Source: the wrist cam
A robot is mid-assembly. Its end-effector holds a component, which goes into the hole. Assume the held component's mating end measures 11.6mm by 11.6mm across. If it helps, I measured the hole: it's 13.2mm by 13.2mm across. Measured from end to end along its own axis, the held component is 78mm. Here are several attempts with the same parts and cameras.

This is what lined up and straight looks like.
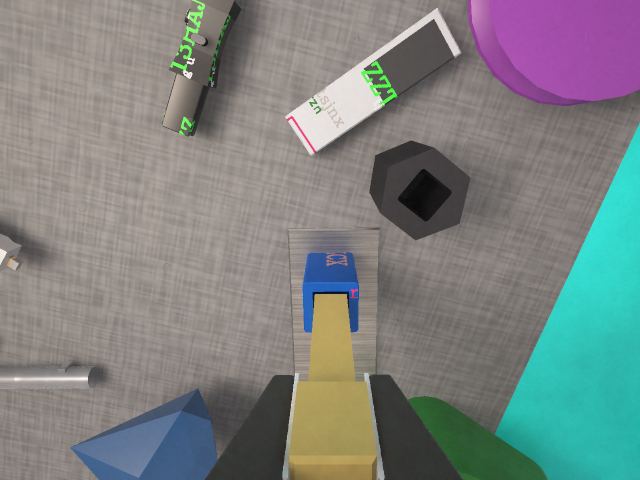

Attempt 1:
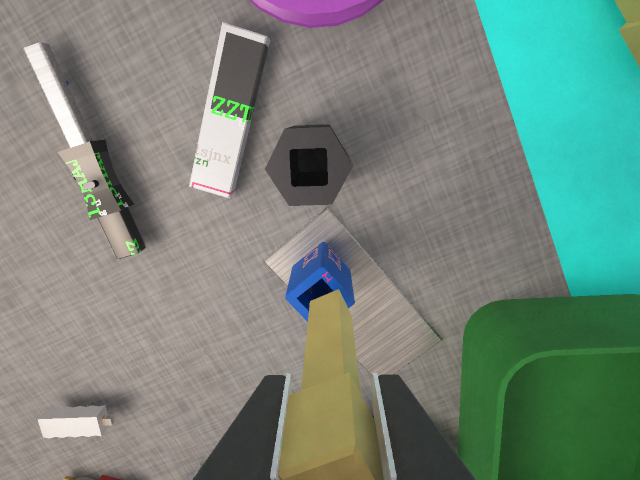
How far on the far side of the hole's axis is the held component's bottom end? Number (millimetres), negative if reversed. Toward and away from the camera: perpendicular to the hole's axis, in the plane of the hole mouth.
-1.9
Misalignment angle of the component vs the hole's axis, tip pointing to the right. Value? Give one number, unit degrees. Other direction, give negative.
0
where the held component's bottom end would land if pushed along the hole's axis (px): (330, 295)
